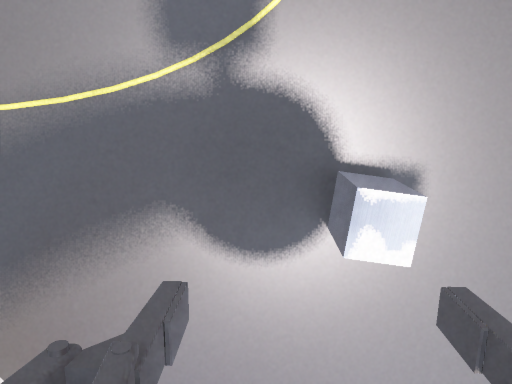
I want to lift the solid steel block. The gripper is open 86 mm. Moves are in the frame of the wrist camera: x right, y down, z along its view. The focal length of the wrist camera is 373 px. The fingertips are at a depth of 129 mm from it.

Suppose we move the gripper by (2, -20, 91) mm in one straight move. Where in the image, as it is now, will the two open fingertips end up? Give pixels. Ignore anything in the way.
(220, 222) and (366, 224)

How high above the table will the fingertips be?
7 mm

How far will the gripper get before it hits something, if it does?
About 53 mm

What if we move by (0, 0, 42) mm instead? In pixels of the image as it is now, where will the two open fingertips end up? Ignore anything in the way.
(205, 273) and (392, 277)

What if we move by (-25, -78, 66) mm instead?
(163, 116) and (328, 117)
